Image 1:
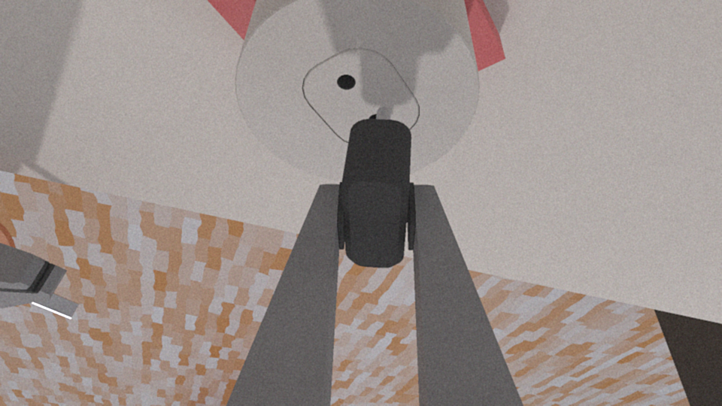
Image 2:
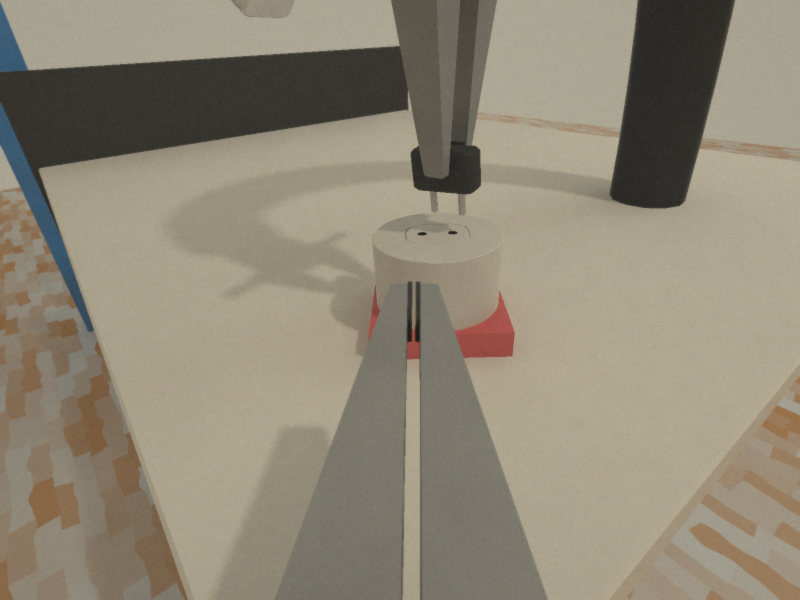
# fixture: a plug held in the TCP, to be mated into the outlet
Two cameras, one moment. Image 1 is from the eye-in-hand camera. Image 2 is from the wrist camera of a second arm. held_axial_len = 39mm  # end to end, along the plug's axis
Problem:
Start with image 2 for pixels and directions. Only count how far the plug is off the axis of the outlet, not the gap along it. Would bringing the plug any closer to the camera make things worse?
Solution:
No
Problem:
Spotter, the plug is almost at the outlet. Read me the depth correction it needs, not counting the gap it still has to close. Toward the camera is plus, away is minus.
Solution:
+4.5 mm
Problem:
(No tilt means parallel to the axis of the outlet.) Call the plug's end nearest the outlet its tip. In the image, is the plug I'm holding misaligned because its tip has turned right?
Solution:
Yes
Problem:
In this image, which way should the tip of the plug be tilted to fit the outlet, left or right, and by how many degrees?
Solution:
Left, 4 degrees
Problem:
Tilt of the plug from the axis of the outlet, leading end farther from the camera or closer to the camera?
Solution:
Farther
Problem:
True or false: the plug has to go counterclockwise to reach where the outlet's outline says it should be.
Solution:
True.
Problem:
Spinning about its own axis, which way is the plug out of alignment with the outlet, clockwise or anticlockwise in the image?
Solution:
It's out clockwise.
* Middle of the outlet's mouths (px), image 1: [362, 102]
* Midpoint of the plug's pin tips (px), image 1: [383, 134]
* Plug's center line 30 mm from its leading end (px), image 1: [376, 203]
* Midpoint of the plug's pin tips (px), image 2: [448, 212]
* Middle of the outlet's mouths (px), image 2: [437, 233]
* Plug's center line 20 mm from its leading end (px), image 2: [446, 181]
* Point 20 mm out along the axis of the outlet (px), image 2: [437, 202]
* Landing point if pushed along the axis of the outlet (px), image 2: [448, 230]
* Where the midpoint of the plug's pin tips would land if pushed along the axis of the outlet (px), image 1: [383, 111]
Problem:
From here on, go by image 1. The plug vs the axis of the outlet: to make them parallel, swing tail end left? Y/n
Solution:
No
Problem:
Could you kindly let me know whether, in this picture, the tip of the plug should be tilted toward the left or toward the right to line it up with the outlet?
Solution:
The tip should be tilted toward the left.
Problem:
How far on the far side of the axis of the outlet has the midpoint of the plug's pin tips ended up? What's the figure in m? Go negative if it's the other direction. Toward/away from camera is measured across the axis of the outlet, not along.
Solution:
0.0038
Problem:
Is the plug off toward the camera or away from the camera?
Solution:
away from the camera
